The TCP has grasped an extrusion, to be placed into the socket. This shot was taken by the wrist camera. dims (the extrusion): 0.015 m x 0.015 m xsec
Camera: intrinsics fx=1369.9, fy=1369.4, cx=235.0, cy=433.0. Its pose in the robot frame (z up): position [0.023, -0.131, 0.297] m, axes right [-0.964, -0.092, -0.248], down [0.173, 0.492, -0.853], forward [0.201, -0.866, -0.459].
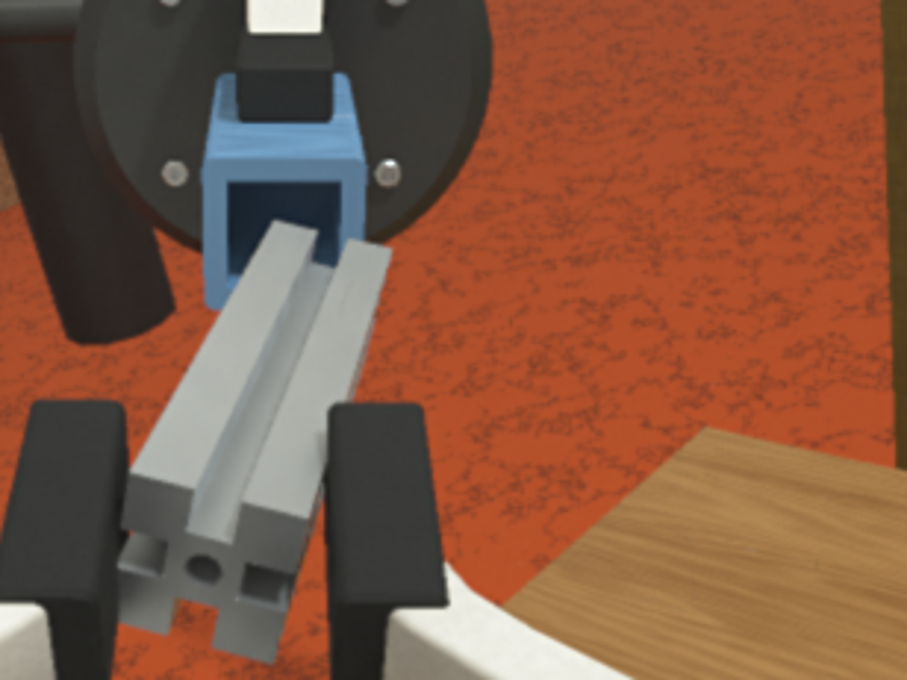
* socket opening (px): (283, 236)
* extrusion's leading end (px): (320, 290)
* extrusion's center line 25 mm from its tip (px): (287, 370)
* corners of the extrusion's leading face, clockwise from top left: (274, 220), (392, 248), (365, 357), (252, 329)
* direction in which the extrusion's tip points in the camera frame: [0.20, -0.44, 0.87]
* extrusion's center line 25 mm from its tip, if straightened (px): (327, 373)
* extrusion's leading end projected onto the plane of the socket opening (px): (317, 246)
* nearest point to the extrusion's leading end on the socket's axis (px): (284, 279)

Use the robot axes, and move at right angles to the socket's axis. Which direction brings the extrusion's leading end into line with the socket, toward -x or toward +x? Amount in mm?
4 mm +x

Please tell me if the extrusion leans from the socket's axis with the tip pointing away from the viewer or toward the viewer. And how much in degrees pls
1 degree away

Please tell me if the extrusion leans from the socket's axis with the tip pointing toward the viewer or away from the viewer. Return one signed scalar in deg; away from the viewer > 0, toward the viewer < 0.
+1

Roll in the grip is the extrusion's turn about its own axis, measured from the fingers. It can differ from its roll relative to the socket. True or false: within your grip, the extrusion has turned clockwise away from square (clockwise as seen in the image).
True

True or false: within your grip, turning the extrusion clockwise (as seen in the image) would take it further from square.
True

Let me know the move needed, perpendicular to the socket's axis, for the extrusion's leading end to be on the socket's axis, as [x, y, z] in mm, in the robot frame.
[4.1, 0.2, 2.6]

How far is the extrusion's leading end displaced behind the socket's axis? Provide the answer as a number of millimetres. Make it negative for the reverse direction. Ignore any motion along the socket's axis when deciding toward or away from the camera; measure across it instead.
+2

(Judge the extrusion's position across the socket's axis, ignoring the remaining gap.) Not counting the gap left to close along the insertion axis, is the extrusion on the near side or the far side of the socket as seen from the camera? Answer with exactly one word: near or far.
far

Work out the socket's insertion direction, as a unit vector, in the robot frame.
[0.07, -1.00, -0.02]

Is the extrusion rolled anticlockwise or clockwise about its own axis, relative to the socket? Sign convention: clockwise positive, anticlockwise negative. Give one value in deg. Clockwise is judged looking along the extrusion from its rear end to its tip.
+10

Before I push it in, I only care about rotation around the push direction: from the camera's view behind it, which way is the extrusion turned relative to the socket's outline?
Clockwise

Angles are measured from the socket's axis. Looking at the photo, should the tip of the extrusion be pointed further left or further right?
It should be pointed further left.

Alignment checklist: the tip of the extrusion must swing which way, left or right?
left

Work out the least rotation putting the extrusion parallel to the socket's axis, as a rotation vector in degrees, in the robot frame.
[-3, 0, 10]
